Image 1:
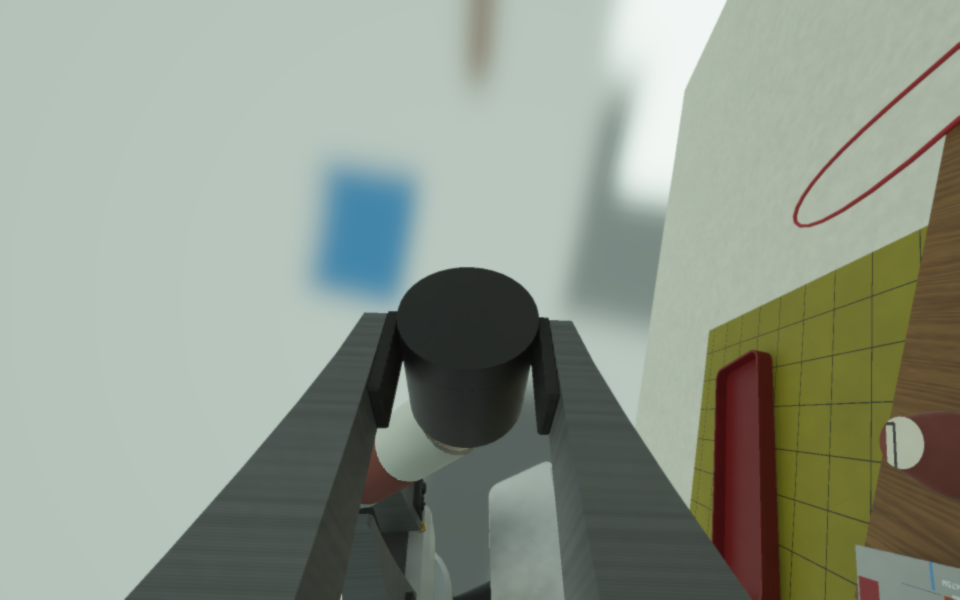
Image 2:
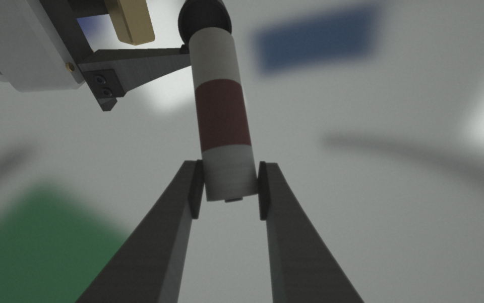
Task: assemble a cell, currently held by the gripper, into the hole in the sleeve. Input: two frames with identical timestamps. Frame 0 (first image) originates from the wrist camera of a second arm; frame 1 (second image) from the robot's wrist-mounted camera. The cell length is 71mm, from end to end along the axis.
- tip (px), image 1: (452, 414)
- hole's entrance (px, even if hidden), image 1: (466, 394)
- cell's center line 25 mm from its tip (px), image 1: (406, 445)
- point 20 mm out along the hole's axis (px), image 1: (466, 435)
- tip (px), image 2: (211, 44)
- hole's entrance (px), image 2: (205, 28)
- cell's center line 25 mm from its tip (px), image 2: (218, 94)
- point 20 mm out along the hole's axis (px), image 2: (205, 40)
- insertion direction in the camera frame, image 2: [-0.13, -0.68, 0.73]
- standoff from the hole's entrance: 13.6 mm
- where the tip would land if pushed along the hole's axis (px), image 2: (211, 37)
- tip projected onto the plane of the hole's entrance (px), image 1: (451, 385)
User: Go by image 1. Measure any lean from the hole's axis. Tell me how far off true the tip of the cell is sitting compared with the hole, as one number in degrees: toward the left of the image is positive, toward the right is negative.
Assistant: -34.8°
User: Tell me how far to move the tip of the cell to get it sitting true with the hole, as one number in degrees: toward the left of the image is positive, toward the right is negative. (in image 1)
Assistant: 34.8°
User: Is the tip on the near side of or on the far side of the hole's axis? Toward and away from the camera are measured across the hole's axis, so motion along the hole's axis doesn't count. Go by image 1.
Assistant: far side
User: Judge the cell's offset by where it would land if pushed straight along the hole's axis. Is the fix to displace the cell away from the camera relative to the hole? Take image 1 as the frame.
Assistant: No
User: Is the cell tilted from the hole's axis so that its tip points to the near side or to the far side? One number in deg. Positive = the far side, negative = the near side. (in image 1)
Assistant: -4.7
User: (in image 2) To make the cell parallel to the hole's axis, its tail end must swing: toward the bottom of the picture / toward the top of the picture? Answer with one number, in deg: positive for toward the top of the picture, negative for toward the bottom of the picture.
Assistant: 34.9
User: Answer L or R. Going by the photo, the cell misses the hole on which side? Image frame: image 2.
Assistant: R
